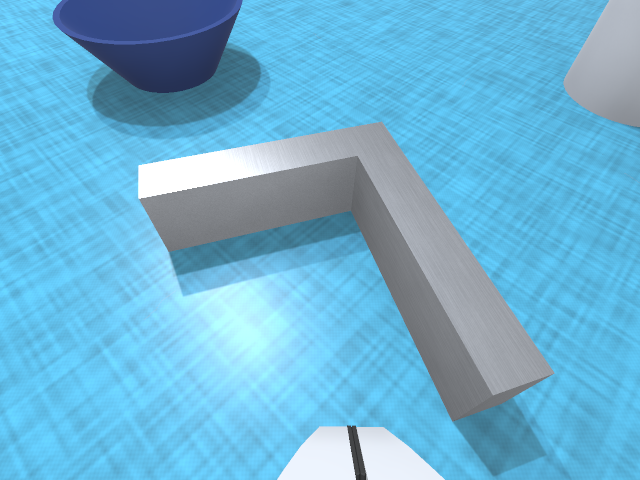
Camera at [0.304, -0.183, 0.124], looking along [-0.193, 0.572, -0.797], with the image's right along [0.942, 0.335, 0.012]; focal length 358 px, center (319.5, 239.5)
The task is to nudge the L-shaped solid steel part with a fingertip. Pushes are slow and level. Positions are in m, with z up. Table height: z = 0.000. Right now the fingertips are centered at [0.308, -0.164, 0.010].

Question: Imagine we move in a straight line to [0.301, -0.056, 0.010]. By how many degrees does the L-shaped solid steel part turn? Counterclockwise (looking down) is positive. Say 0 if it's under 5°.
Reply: 44

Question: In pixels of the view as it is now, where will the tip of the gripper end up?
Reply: [402, 179]

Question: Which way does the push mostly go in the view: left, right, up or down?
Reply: up

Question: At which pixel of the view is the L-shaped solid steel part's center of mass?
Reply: [340, 222]
